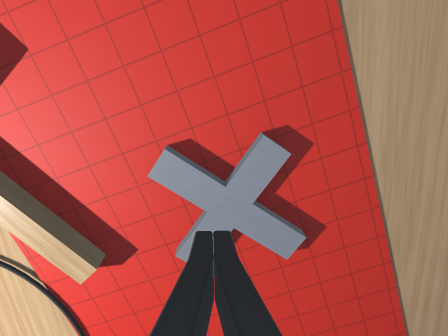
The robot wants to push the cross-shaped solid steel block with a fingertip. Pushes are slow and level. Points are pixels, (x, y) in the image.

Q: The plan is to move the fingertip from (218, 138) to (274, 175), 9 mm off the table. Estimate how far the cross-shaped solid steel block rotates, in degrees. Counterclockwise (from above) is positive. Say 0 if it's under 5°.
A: -29
